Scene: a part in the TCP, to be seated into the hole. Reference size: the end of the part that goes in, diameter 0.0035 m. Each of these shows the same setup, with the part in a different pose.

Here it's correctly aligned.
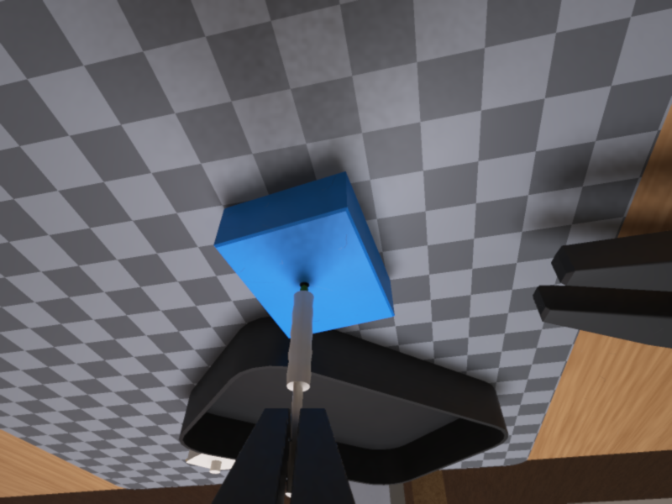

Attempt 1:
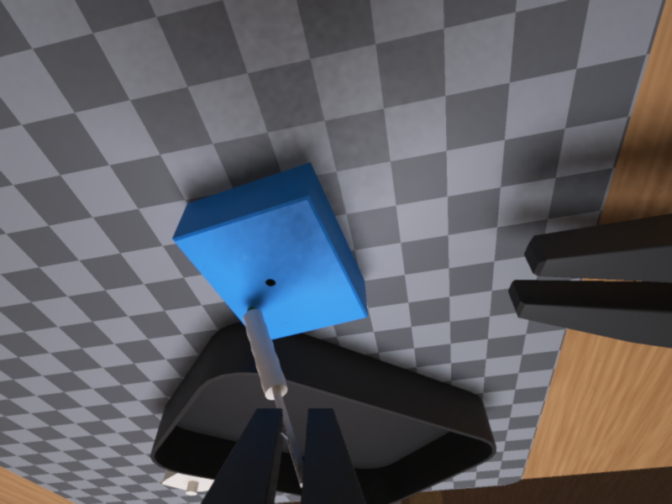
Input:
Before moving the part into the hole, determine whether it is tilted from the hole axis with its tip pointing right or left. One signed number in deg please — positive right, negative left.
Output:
-18
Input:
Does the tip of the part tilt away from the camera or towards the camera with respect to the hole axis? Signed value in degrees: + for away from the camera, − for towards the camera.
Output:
11
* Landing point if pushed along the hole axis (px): (250, 307)

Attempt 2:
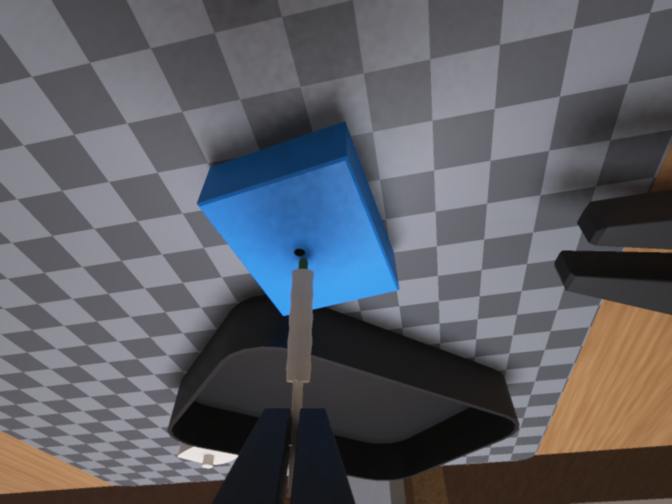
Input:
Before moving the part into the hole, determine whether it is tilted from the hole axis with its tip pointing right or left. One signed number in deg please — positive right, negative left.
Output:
-1
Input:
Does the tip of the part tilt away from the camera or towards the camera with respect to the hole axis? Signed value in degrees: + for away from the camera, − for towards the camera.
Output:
-21
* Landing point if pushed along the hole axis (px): (303, 255)

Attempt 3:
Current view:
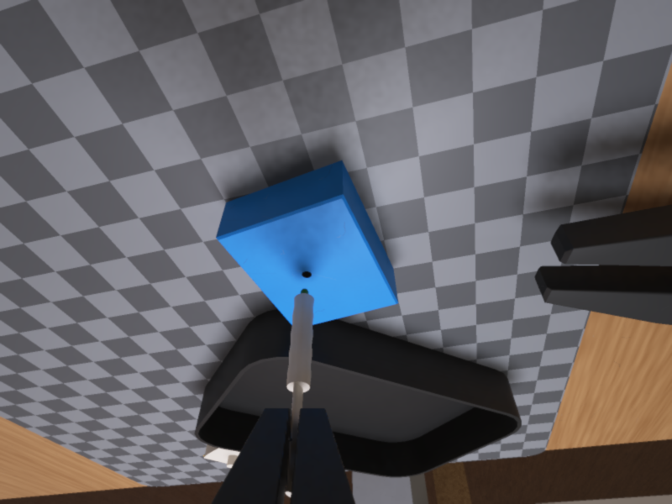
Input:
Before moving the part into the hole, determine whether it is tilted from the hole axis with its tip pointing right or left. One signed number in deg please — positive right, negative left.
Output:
0
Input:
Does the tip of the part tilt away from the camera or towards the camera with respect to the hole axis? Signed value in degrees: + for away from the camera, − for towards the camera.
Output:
2
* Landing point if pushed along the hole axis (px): (305, 279)
